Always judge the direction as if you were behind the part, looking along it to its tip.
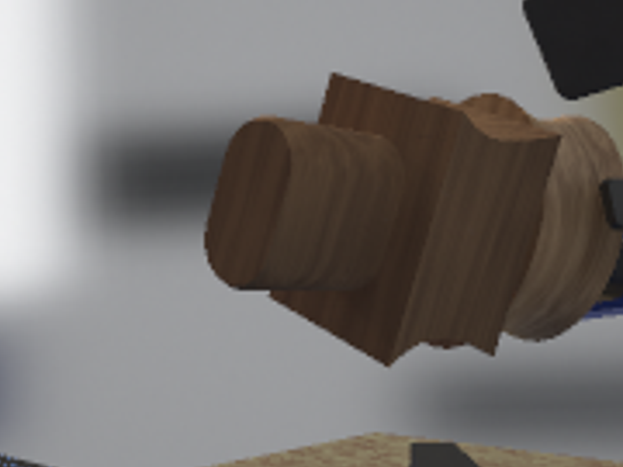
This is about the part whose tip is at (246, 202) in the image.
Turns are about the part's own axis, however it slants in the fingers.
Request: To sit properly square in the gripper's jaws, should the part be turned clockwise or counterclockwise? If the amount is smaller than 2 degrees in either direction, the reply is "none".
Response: clockwise

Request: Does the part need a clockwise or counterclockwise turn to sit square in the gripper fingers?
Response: clockwise
